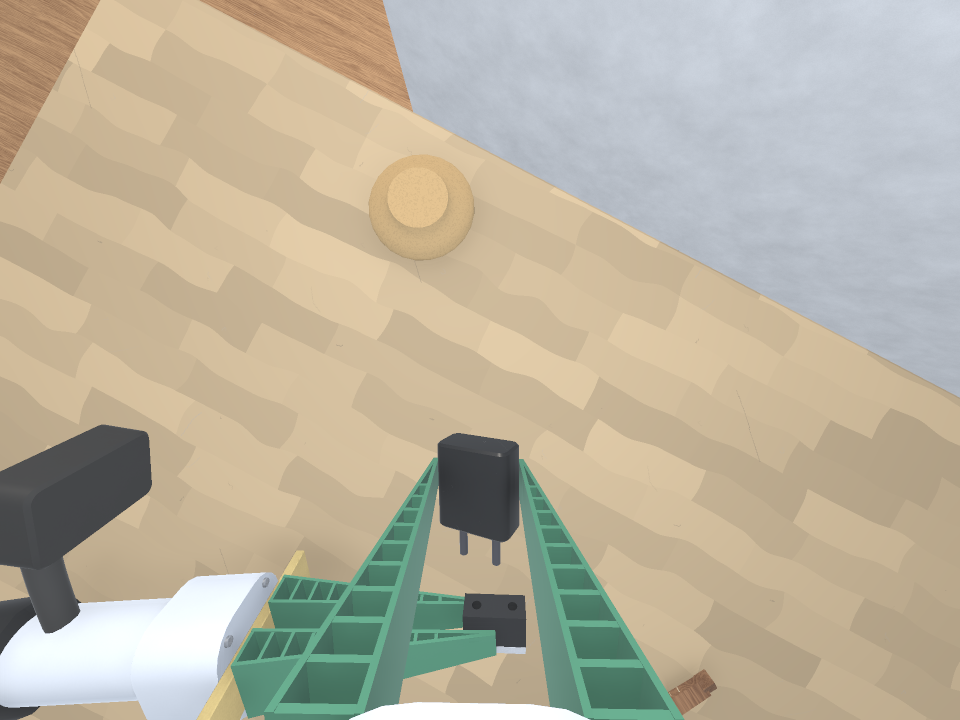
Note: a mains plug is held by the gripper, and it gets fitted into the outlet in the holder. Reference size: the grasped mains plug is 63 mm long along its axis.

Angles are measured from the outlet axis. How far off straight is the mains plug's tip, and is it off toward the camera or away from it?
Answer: 10°, toward the camera
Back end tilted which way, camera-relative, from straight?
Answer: Away from the camera.
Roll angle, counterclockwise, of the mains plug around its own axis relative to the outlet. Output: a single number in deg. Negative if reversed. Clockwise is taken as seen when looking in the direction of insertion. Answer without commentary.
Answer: -24
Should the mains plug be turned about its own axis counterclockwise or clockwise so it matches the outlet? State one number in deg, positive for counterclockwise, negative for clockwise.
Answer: 24
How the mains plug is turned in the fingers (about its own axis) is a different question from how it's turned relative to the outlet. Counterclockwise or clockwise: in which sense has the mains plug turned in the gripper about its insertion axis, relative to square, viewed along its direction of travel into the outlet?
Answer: Clockwise
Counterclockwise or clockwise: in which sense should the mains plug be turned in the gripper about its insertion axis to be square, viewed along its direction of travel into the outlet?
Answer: Counterclockwise
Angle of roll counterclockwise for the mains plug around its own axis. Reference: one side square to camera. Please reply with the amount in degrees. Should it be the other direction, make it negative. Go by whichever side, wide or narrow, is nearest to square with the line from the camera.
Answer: -28
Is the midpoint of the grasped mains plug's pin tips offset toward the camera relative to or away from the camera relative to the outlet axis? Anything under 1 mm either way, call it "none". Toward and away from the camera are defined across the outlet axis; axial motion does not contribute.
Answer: away
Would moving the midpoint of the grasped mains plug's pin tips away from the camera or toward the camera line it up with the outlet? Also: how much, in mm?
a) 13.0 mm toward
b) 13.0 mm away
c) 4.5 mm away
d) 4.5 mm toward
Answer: d
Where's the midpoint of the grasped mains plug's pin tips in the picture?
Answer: (479, 558)
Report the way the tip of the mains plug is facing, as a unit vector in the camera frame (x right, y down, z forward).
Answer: [0.02, 0.99, 0.13]
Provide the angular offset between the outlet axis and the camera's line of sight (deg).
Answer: 40
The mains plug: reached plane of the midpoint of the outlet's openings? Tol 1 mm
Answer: no
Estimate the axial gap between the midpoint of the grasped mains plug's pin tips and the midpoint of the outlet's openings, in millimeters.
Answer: 26.7
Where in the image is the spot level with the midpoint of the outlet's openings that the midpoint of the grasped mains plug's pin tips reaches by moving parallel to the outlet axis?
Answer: (480, 598)
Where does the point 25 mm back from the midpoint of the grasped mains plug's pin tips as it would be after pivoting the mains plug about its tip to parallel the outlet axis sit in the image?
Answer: (478, 518)
